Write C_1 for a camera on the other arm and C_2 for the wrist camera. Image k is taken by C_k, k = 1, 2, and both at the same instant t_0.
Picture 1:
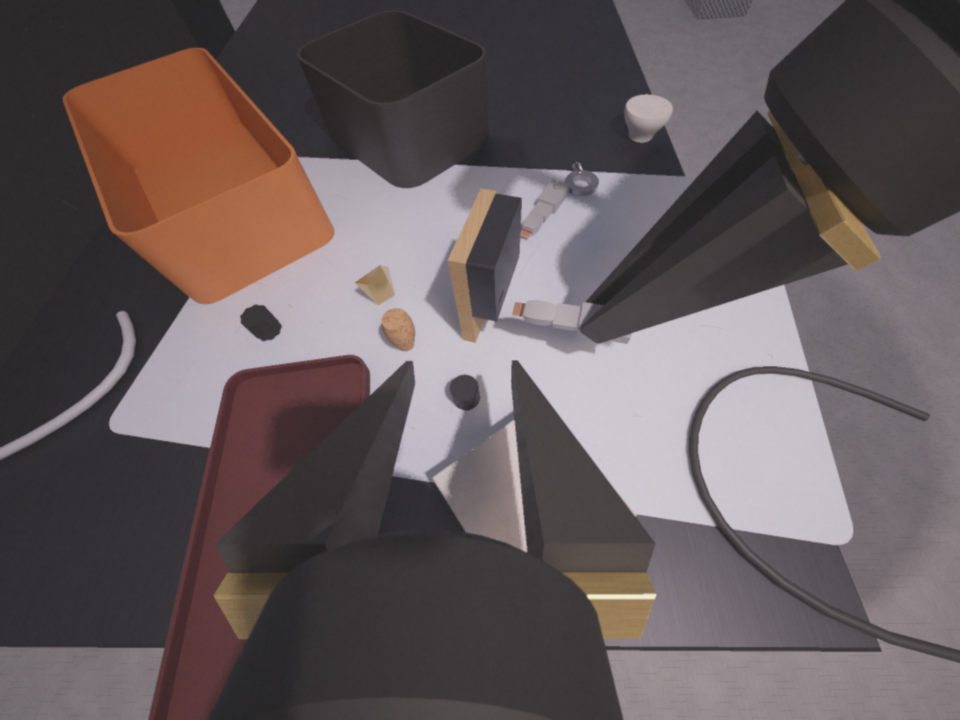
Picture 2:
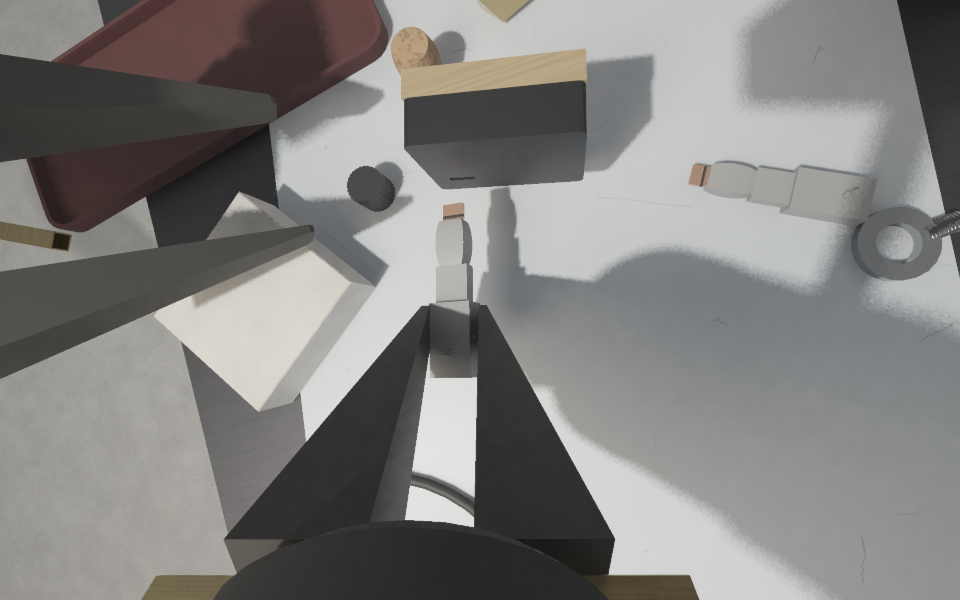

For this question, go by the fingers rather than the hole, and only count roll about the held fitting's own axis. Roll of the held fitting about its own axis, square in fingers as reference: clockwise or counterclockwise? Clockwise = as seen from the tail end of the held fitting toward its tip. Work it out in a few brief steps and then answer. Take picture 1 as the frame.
Across its tip, its midline runs from (512, 314) to (515, 302)
Square in the fingers, that would run from (512, 313) to (515, 304)
So it's rolled about 23° counterclockwise
Final answer: counterclockwise
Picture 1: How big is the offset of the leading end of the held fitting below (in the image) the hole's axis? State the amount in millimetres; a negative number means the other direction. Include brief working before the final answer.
Tip at (513, 308), hole at (501, 296)
Gap along the axis ≈ 8.9 mm
Pushed straight in, it lands at (499, 305)
Its miss has a component of 9.6 px toward the bottom of the picture
Scale that way ≈ 1.67 px/mm
Offset = 9.6 / 1.67 = 5.7 mm
Final answer: 5.7
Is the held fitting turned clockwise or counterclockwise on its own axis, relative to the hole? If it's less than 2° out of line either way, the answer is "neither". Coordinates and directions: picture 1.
counterclockwise
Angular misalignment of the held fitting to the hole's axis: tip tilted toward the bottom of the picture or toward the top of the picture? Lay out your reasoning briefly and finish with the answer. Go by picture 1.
Tip at (513, 308)
30 mm back along its center line: (563, 316)
If it were straight, that would be at (563, 319)
The difference has a component of 2.7 px toward the top of the picture
At about 1.72 px/mm, that's 2.7 / 1.72 = 1.6 mm
Its tail end leans asin(1.6 / 30) = 3° that way, so its tip points toward the bottom of the picture
Final answer: down
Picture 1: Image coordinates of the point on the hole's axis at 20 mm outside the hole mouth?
(533, 302)
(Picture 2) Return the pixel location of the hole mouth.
(462, 178)
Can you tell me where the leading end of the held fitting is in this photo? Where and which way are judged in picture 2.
(453, 204)
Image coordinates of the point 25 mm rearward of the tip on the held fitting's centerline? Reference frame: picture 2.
(454, 266)
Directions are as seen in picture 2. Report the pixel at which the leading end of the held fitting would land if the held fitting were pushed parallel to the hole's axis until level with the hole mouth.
(453, 182)
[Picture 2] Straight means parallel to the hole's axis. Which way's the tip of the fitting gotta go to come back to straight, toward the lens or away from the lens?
Toward
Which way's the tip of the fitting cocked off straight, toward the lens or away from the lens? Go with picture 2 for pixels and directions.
Away
